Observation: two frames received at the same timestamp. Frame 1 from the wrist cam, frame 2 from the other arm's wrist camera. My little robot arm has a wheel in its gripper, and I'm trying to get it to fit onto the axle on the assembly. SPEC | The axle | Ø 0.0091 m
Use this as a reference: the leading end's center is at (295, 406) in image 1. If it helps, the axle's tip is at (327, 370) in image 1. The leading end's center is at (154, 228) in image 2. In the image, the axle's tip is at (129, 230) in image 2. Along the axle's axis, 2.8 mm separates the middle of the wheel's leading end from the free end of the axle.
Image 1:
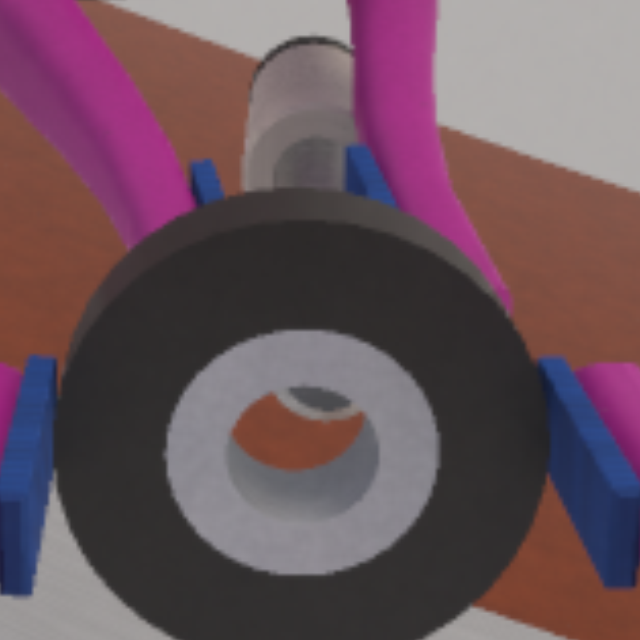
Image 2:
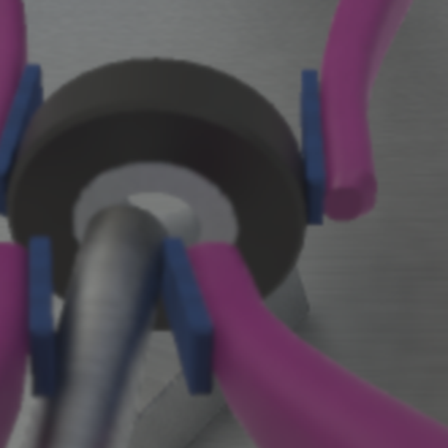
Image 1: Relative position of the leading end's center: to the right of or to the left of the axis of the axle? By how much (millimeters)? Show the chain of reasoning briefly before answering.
Leading end at (295, 406), axle at (327, 370)
Gap along the axis ≈ 2.8 mm
Pushed straight on, it lands at (294, 392)
Its miss has a component of 33.2 px left
Scale that way ≈ 13.7 px/mm
Offset = 33.2 / 13.7 = 2.4 mm
Answer: Left, 2.4 mm
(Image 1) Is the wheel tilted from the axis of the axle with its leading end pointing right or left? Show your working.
Leading end at (295, 406)
10 mm back along its center line: (303, 459)
If it were straight, that would be at (295, 459)
The difference has a component of 8.0 px right
At about 15.07 px/mm, that's 8.0 / 15.07 = 0.5 mm
Its back end leans asin(0.5 / 10) = 3° that way, so its leading end points left
Answer: Left
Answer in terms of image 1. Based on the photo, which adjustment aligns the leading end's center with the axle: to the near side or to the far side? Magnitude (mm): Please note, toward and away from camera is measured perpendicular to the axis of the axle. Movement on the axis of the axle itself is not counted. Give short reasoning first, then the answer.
Image 1: leading end at (295, 406), axle at (327, 370)
Image 2: leading end at (154, 228), axle at (129, 230)
Let g be the gap along the axis, d the offset away from image 1's camera, and s the offset to the right in image 1
s ≈ -2.4 mm
In image 1 it looks 2.5 mm out along the axis: 0.34 g + 0.94 d + 0.02 s = 2.5
In image 2 it looks 0.8 mm out along the axis: 0.64 g - 0.76 d - 0.13 s = 0.8
Solving: g = 2.8 mm, d = 1.7 mm
Answer: Near side, 1.7 mm
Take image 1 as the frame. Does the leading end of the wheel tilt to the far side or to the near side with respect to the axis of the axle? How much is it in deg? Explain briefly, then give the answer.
Leading end at (295, 406)
10 mm back along its center line: (303, 459)
If it were straight, that would be at (295, 459)
The difference has a component of 0.0 px to the far side
At about 13.53 px/mm, that's 0.0 / 13.53 = 0.0 mm
Its back end leans asin(0.0 / 10) = 0° that way
Answer: 0°
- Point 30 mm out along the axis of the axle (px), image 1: (338, 545)
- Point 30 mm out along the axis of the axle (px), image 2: (163, 87)
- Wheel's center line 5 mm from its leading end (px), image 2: (157, 201)
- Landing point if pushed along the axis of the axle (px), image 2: (151, 244)
